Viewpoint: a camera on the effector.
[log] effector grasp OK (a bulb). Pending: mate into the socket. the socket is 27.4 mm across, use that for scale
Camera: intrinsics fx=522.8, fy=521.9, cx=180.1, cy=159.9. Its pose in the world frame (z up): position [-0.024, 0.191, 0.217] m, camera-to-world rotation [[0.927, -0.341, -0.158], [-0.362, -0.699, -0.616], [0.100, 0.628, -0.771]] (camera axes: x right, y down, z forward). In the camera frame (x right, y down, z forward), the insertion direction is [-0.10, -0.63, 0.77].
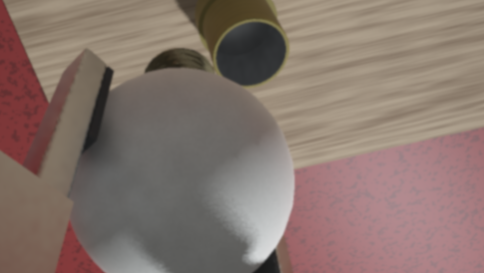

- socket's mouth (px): [251, 55]
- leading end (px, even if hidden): [179, 80]
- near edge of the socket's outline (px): [242, 23]
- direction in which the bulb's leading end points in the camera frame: [0.00, -0.56, 0.83]
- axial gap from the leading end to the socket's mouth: 18.8 mm
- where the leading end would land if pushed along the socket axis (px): [174, 55]
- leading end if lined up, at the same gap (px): [261, 80]
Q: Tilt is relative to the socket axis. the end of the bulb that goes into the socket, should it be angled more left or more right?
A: left
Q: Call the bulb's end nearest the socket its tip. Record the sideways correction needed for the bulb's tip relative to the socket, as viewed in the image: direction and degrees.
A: Left, 4°
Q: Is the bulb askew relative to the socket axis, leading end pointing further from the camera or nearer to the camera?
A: further
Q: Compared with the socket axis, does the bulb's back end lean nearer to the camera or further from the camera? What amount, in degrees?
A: 6 degrees nearer
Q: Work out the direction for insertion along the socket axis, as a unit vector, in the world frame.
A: [0.00, 0.00, -1.00]
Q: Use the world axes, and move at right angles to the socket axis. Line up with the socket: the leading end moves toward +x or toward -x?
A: +x
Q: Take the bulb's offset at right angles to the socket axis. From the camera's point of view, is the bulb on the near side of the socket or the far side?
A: The near side.
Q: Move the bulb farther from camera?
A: Yes
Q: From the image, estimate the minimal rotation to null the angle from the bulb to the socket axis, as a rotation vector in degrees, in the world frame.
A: [7, 4, 0]
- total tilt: 8 degrees
